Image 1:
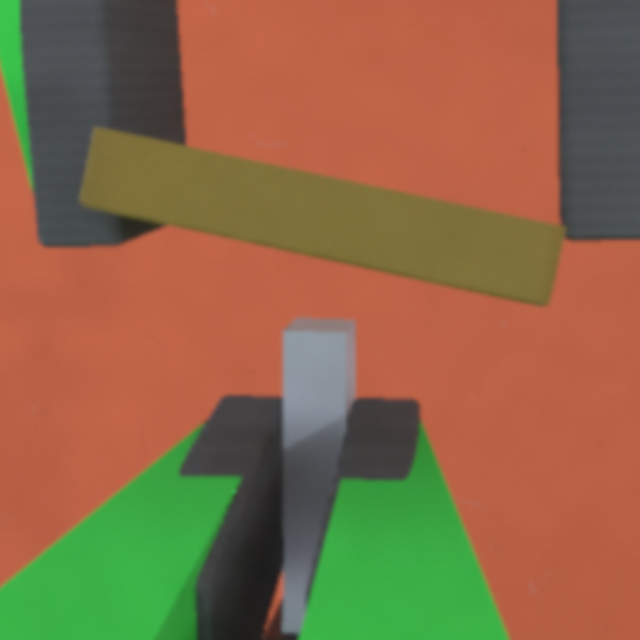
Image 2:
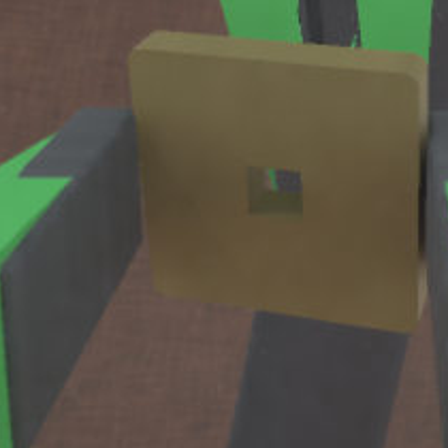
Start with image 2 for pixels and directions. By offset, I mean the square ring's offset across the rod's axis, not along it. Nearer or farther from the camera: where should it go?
farther
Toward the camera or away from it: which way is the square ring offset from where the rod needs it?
Toward
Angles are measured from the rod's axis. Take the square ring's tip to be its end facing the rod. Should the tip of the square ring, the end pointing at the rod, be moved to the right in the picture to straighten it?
No
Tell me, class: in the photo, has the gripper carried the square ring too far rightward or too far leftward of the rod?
It has carried it too far leftward.
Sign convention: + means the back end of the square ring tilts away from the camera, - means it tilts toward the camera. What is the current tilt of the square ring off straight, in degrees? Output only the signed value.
+9
